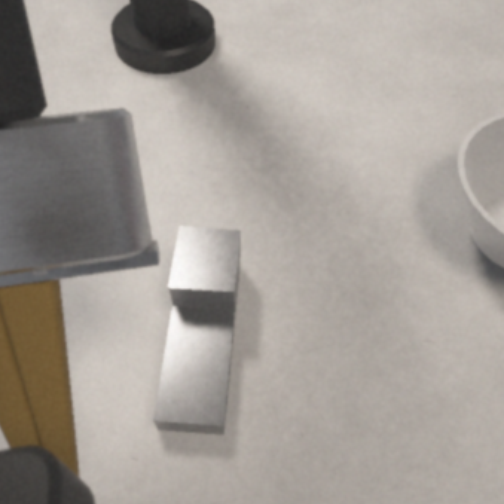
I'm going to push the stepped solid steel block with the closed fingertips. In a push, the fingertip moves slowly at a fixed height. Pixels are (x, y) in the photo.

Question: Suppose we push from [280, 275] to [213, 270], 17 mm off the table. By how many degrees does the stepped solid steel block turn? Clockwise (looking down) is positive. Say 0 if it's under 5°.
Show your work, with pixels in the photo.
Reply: In the photo, it goes mostly left.
The center of mass is at [203, 312].
The push's line passes above the center of mass.
Pushing left, above the center of mass, turns it counterclockwise.
Answer: -21
